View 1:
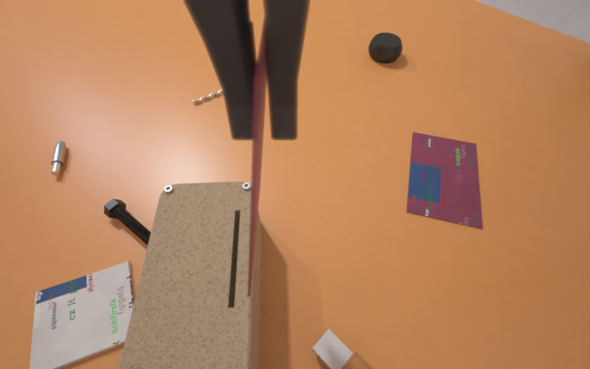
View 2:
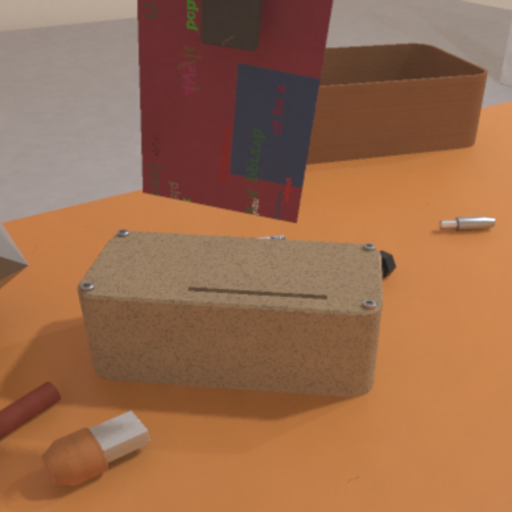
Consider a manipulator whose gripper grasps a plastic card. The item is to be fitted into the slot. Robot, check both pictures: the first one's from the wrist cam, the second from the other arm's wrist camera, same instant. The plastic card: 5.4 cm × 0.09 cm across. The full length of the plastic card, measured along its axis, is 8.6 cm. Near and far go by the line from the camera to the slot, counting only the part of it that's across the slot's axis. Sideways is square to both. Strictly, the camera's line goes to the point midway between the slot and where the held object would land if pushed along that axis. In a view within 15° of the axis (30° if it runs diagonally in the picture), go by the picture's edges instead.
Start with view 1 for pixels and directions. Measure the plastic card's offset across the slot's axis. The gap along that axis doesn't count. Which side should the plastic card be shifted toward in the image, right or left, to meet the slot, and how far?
Left, 11.7 mm

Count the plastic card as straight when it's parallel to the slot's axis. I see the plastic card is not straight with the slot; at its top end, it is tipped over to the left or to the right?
It is tipped to the right.

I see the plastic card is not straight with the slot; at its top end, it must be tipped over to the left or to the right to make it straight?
It must be tipped to the left.

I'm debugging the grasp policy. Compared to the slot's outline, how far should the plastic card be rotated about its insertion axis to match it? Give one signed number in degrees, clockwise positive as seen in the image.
-3°

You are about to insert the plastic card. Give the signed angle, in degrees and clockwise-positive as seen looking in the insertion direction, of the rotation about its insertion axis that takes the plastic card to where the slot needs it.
-3°

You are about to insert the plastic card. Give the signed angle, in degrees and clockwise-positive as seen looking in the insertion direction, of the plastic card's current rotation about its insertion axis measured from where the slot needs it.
+3°

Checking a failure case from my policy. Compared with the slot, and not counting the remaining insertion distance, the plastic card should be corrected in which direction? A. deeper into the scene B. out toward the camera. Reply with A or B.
A

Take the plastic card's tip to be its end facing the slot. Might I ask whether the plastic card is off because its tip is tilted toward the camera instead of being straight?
Yes

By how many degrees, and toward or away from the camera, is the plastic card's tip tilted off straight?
5 degrees, toward the camera.
